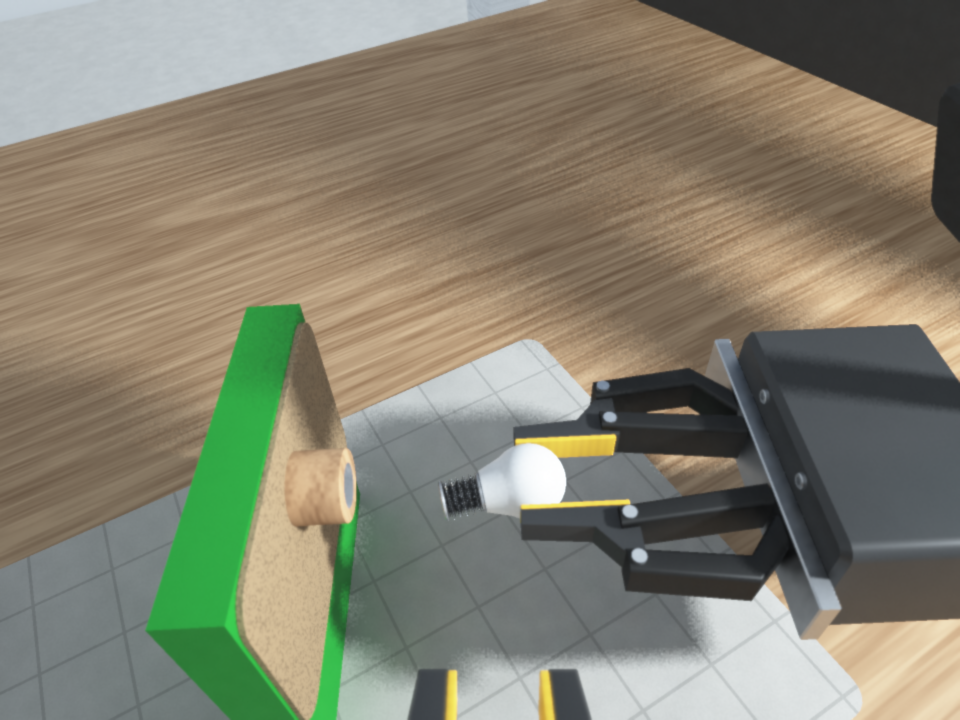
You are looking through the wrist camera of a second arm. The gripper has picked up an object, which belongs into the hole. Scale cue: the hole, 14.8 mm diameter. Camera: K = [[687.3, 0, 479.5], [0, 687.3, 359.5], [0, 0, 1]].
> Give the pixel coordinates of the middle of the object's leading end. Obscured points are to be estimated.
[441, 500]
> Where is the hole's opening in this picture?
[348, 485]
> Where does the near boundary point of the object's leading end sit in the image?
[441, 501]
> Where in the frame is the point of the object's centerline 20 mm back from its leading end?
[499, 487]
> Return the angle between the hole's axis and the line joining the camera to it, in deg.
78
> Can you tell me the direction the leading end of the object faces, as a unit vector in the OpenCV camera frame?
[-0.98, 0.21, -0.05]
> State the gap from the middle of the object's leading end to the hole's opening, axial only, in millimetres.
29.2
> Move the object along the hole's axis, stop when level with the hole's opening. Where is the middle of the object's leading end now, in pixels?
[355, 505]
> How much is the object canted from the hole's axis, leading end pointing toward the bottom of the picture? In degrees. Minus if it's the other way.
+9
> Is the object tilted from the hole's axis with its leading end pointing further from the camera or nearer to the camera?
nearer
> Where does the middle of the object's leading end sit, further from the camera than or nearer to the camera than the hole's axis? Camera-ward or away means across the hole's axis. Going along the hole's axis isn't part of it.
further
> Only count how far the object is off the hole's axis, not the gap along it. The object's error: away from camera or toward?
Away from the camera.
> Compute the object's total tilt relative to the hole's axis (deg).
10
